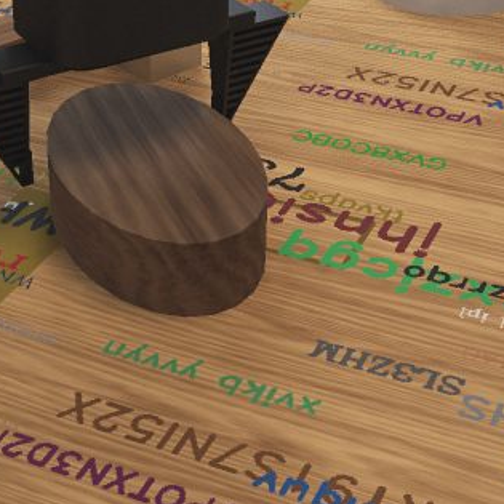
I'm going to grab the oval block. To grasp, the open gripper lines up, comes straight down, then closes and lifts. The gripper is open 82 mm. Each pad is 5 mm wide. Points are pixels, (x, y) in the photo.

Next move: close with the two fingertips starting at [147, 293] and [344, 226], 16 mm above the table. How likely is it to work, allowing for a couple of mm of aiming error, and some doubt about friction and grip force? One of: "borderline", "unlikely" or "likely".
unlikely
